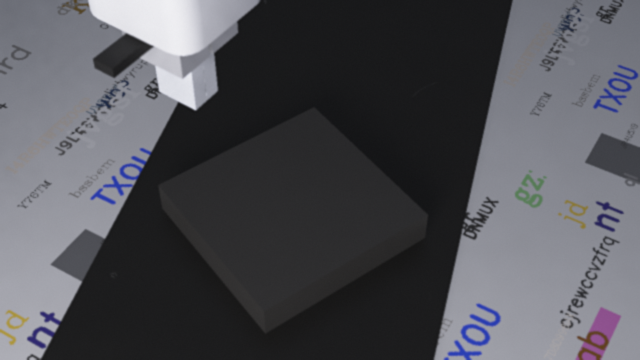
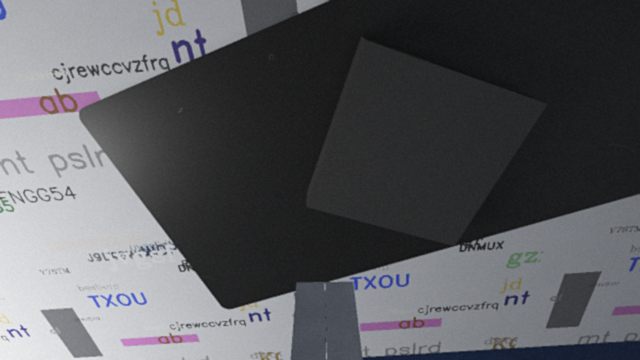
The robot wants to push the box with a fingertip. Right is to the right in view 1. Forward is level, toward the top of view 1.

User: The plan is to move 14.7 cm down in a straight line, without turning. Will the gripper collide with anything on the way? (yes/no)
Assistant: yes
